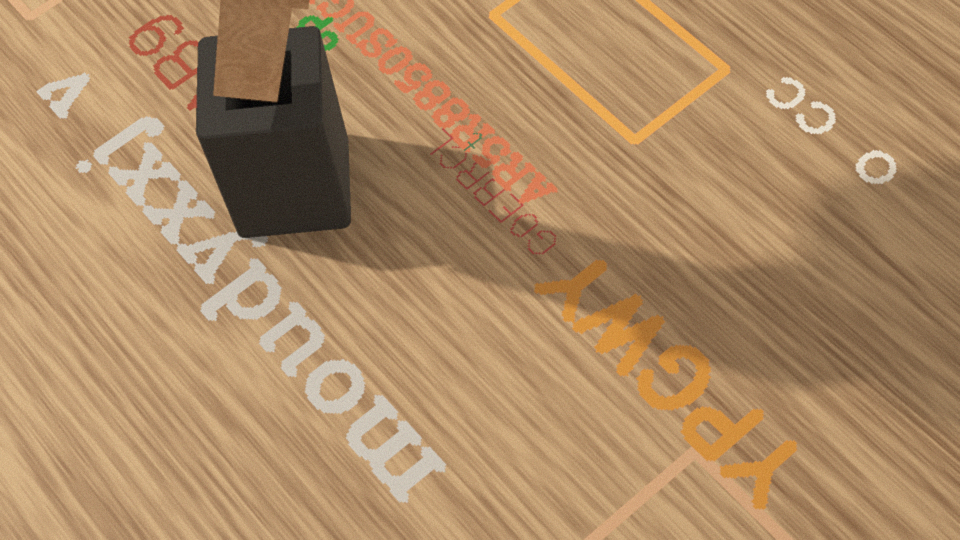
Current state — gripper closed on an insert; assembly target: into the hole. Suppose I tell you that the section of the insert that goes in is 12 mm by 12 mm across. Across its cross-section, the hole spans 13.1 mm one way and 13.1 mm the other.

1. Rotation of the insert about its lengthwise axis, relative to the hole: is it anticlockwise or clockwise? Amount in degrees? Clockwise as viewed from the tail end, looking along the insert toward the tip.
4.2 deg clockwise
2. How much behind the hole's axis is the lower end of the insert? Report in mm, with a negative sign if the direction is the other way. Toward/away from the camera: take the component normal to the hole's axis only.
-4.8
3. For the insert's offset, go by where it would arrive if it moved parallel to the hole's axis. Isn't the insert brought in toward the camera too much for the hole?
Yes
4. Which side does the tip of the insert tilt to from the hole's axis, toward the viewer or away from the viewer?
away
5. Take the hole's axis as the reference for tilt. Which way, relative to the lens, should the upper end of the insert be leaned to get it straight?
Away from the lens
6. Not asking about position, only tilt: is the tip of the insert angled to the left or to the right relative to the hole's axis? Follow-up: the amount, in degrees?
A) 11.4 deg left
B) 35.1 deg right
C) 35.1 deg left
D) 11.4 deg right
A
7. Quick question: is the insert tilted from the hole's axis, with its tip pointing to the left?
yes
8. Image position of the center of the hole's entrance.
(258, 80)
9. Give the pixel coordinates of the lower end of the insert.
(247, 70)
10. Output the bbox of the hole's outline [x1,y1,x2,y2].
[225, 50, 291, 110]
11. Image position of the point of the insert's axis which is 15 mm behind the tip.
(251, 32)
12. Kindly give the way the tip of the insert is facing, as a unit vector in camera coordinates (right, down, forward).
[-0.19, 0.33, 0.92]
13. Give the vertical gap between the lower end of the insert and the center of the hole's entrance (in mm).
10.0
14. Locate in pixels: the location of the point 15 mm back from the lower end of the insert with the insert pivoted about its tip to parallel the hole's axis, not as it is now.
(230, 21)
